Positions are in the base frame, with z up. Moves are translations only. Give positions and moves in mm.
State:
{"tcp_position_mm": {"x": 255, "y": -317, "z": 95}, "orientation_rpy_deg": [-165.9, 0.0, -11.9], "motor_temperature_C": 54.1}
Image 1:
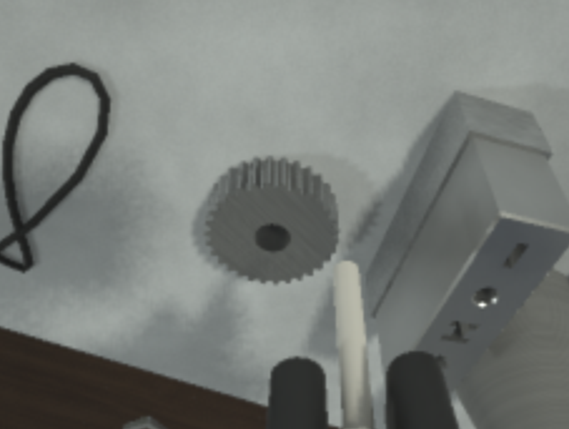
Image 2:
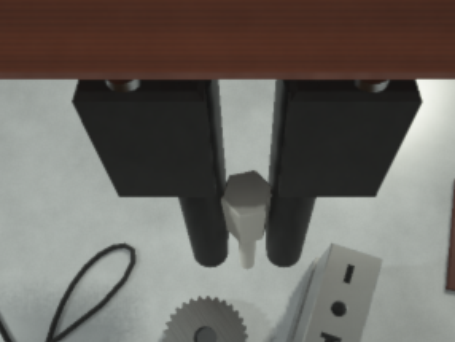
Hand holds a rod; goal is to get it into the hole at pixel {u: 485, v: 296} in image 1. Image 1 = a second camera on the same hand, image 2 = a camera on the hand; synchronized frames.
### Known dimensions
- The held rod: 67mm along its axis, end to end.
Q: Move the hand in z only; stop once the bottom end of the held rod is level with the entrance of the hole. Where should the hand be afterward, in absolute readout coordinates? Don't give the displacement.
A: {"x": 255, "y": -317, "z": 89}
